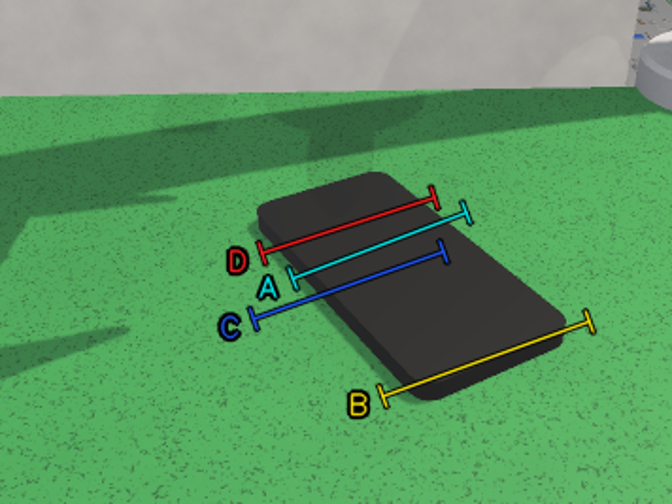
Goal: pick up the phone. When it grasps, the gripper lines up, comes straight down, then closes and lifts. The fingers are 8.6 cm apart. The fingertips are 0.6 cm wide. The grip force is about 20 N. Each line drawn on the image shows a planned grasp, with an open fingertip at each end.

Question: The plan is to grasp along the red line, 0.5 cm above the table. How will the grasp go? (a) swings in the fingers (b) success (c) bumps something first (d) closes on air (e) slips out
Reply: b
